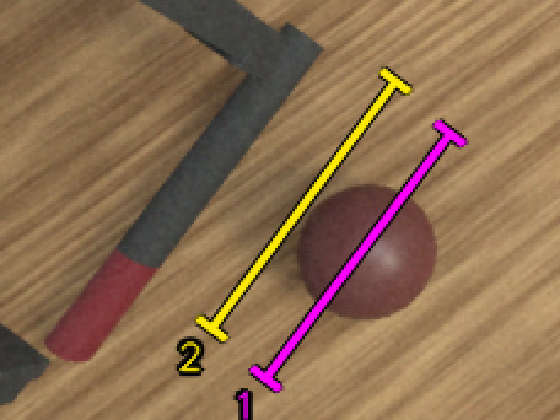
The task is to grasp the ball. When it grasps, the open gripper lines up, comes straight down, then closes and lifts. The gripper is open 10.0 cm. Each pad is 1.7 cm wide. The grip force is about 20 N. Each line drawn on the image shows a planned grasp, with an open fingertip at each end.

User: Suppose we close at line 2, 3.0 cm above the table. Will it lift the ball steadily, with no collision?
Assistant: No.
